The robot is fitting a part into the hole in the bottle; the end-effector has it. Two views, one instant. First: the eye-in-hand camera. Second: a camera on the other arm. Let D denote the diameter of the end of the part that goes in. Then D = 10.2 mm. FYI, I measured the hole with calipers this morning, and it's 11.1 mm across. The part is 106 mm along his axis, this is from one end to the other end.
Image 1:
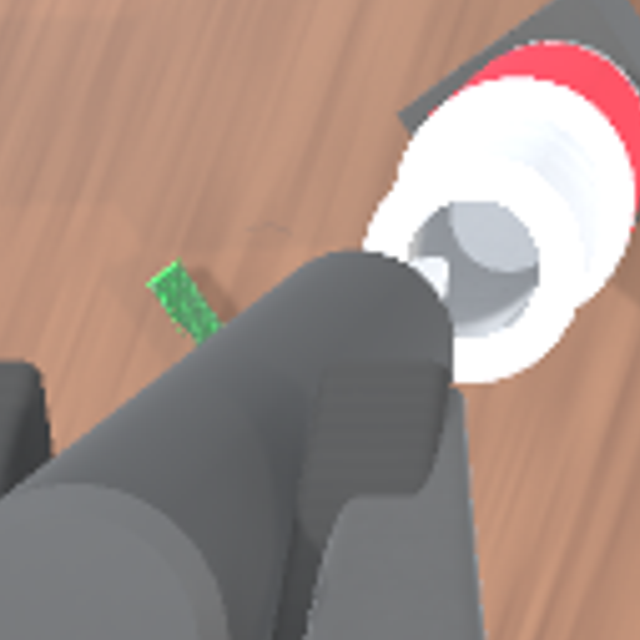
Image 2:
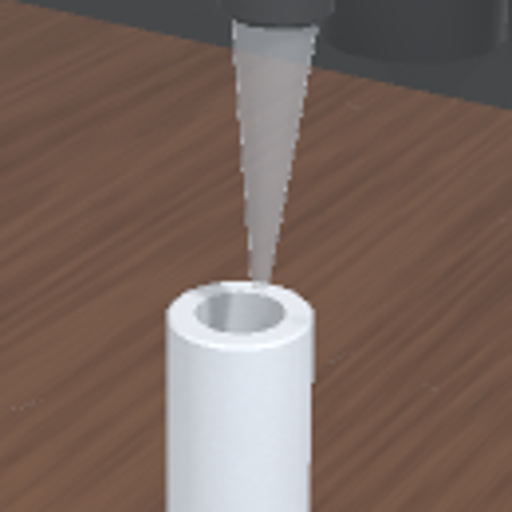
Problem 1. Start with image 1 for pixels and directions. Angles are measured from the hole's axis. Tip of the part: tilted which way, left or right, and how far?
2° to the right

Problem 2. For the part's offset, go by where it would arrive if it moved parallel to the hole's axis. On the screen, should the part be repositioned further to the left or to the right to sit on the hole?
It should be repositioned further to the right.

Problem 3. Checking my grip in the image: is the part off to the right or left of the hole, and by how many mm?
Left, 2 mm
